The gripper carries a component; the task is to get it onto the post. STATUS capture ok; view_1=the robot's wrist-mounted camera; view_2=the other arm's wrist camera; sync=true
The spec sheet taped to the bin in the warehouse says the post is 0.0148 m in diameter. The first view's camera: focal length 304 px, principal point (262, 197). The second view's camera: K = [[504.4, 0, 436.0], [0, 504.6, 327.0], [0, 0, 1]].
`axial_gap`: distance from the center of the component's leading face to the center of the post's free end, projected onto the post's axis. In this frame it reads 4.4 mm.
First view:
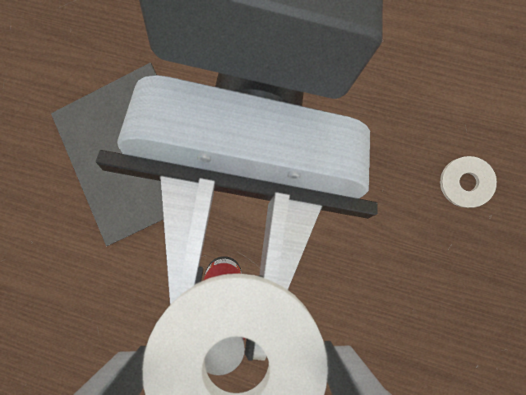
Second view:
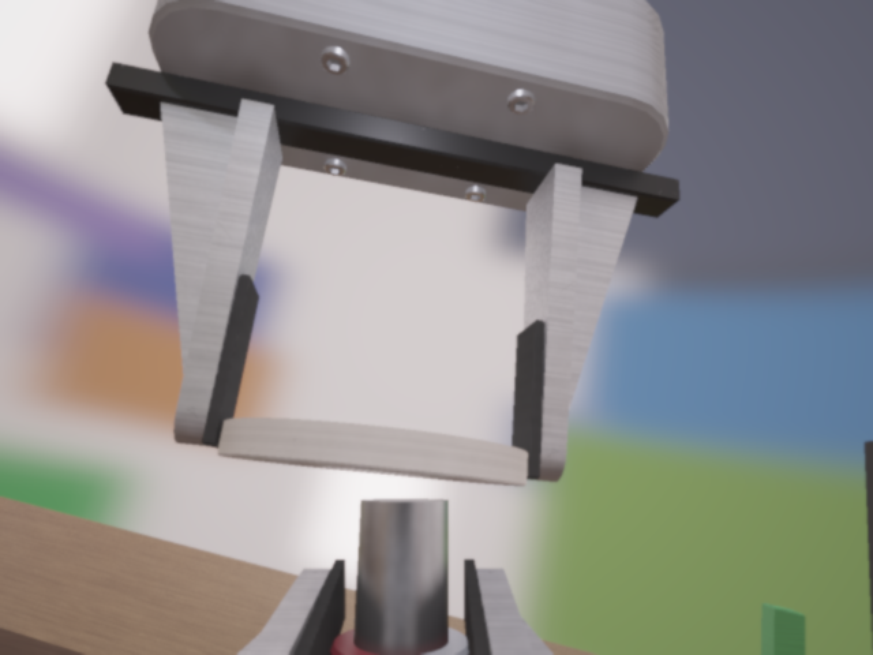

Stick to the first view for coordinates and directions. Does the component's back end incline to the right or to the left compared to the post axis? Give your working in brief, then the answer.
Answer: Leading end at (236, 360)
10 mm back along its center line: (234, 381)
If it were straight, that would be at (238, 380)
The difference has a component of 3.4 px to the left
At about 3.88 px/mm, that's 3.4 / 3.88 = 0.9 mm
Its back end leans asin(0.9 / 10) = 5° that way, so its leading end points to the right
Answer: Left
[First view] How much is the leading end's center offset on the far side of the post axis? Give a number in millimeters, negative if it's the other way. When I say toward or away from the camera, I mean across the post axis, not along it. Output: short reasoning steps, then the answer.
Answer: The first view: leading end at (236, 360), post at (220, 350)
The second view: leading end at (375, 472), post at (404, 499)
Let g be the gap along the axis, d the offset away from the first view's camera, and s the offset to the right in the first view
s ≈ 5.0 mm
In the first view it looks 2.7 mm out along the axis: 0.43 g + 0.9 d - 0.05 s = 2.7
In the second view it looks 4.4 mm out along the axis: 1.0 g + 0.04 d = 4.4
Solving: g = 4.4 mm, d = 1.2 mm
Answer: 1.2
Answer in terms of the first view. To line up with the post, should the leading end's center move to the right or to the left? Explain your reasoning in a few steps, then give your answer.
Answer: Leading end at (236, 360), post at (220, 350)
Gap along the axis ≈ 4.4 mm
Pushed straight on, it lands at (236, 353)
Its miss has a component of 16.5 px to the right
Scale that way ≈ 3.3 px/mm
Offset = 16.5 / 3.3 = 5.0 mm
Answer: Left
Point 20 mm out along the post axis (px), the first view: (218, 391)
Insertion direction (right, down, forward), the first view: [-0.12, 0.01, 0.99]
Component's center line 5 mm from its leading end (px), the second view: (379, 442)
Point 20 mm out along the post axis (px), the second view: (407, 381)
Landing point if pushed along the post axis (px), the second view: (374, 499)
